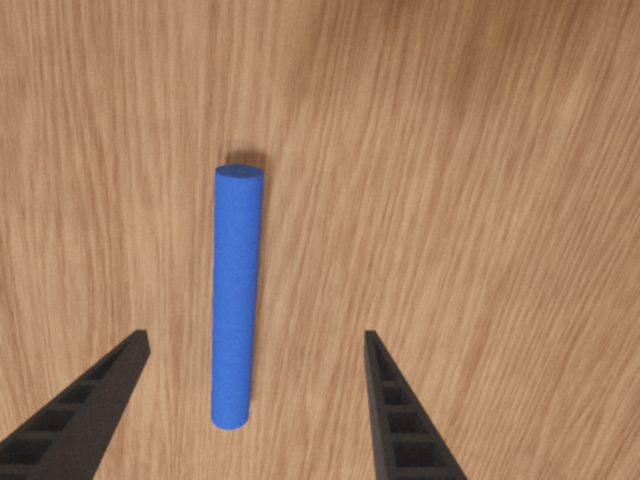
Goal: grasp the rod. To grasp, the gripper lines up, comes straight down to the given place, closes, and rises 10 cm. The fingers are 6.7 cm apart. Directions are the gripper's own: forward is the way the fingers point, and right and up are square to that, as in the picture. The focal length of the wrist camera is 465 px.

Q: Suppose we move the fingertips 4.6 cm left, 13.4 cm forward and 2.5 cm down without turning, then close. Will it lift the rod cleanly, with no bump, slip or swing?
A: Yes.

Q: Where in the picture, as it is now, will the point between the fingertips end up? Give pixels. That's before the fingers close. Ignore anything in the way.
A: (213, 239)

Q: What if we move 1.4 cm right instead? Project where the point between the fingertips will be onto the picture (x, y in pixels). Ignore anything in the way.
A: (300, 341)

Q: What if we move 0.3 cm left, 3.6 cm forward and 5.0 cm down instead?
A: (267, 386)
